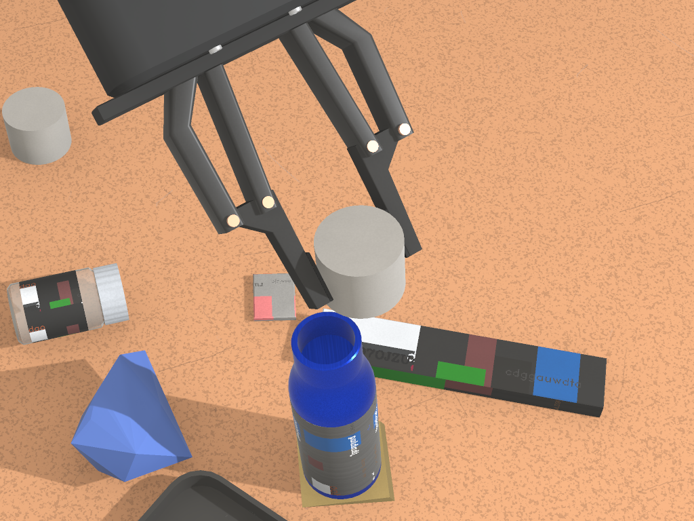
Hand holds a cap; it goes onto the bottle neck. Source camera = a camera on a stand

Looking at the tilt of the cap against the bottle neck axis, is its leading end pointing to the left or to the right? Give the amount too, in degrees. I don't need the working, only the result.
0 degrees
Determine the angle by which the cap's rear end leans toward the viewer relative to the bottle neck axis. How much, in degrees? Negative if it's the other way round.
0
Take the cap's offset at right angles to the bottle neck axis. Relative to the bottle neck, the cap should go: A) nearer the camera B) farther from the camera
A
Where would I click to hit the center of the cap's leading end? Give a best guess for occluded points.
(362, 283)
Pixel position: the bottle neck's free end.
(326, 339)
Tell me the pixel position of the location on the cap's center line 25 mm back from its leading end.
(359, 244)
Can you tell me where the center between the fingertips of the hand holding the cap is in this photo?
(365, 278)
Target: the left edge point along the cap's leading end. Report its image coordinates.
(319, 287)
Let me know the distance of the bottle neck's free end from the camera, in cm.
49.2 cm
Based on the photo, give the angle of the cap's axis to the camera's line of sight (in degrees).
36 degrees
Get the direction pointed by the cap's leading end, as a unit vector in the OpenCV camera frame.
[0.06, 0.60, 0.79]
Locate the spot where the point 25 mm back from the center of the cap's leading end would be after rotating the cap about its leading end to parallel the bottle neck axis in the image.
(359, 244)
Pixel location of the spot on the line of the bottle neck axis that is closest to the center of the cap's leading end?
(322, 308)
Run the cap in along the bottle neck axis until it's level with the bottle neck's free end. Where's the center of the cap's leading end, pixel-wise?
(364, 315)
